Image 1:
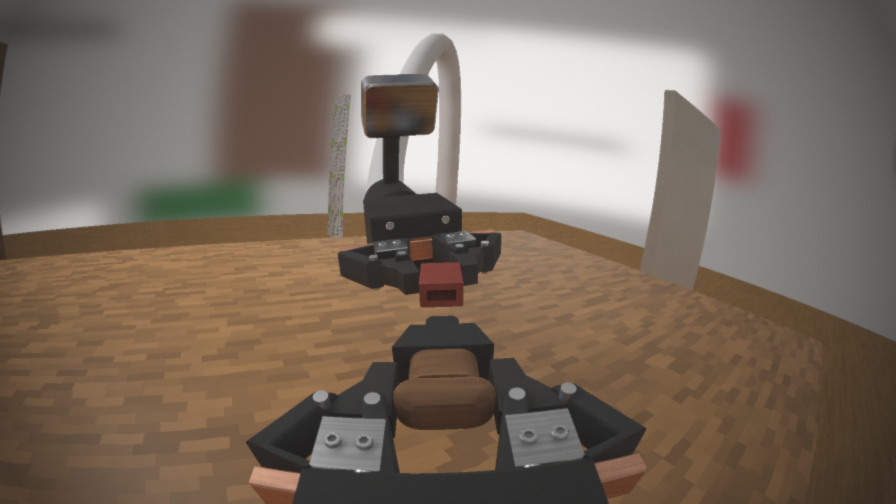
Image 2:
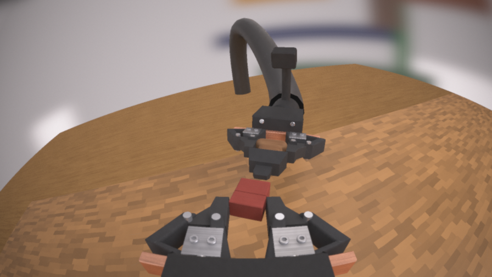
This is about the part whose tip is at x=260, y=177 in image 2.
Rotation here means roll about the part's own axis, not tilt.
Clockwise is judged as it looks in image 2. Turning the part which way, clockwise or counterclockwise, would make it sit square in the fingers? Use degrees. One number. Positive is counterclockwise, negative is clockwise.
0.0
